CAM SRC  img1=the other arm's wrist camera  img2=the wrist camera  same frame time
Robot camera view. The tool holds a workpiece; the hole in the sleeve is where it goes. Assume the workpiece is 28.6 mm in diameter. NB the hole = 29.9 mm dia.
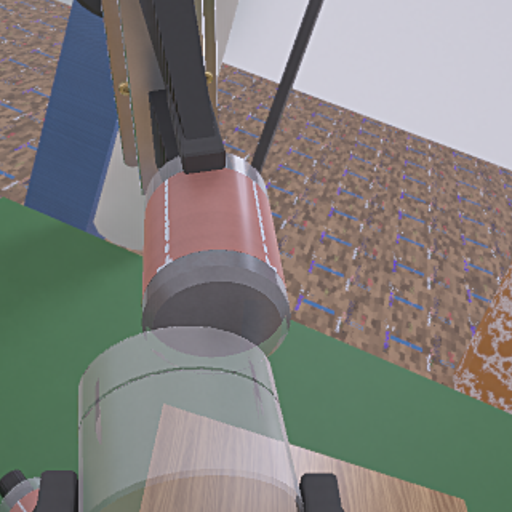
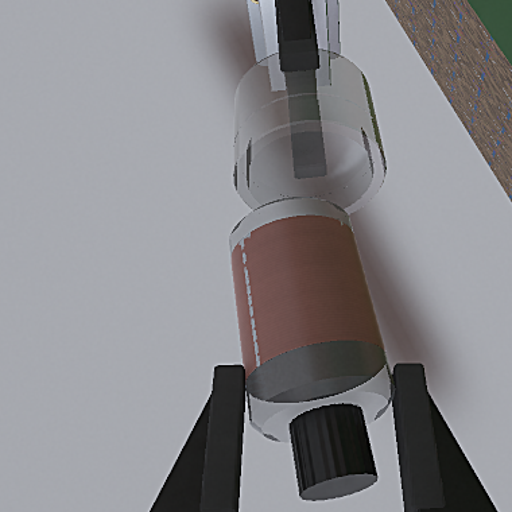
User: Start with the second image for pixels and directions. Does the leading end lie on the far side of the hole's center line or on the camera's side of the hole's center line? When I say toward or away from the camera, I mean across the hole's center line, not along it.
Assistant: Far side

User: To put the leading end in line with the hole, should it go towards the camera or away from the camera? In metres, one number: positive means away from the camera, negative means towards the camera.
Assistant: -0.0085

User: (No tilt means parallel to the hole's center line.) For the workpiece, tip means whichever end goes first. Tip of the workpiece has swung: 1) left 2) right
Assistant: 1

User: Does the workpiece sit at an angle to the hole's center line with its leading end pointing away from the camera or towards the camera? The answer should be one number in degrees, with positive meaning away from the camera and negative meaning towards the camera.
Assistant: -4.8
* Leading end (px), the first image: [217, 330]
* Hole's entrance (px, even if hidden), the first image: [176, 387]
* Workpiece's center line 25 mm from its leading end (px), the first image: [210, 246]
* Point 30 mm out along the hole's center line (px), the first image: [162, 269]
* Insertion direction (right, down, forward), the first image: [0.11, 0.64, -0.76]
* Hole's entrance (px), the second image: [310, 177]
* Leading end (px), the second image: [289, 228]
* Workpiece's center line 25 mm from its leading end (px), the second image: [308, 328]
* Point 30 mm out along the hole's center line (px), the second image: [322, 287]
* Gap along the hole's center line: 0.0077 m
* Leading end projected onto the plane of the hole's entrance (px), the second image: [287, 203]
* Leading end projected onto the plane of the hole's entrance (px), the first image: [223, 363]
